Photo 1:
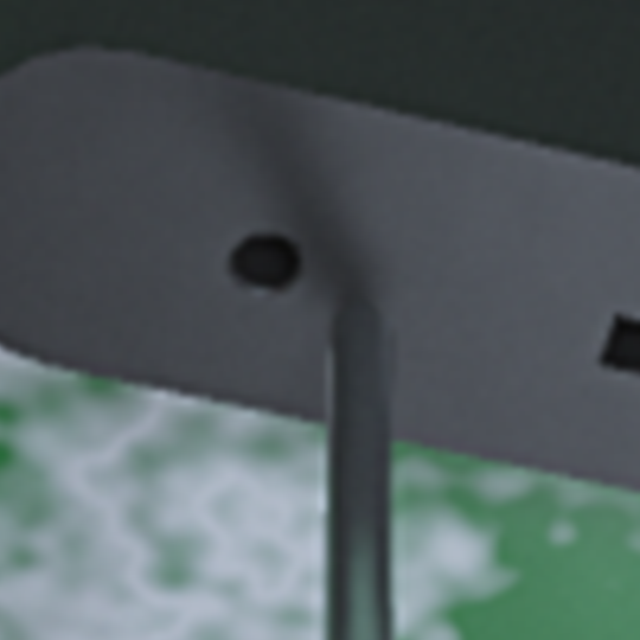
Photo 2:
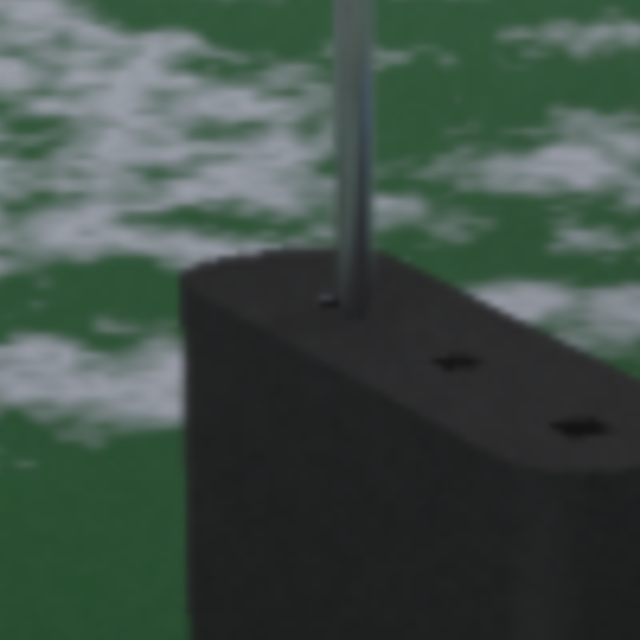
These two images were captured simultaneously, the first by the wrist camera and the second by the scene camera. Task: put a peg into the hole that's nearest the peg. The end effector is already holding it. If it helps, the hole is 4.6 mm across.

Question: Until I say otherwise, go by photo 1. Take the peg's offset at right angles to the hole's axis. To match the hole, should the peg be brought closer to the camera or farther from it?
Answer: Closer
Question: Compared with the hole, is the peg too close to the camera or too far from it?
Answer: Too far
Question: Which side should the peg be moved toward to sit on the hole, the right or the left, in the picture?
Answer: left
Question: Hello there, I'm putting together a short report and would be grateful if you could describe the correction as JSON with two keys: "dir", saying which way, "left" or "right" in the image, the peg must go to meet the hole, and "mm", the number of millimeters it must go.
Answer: {"dir": "left", "mm": 7}
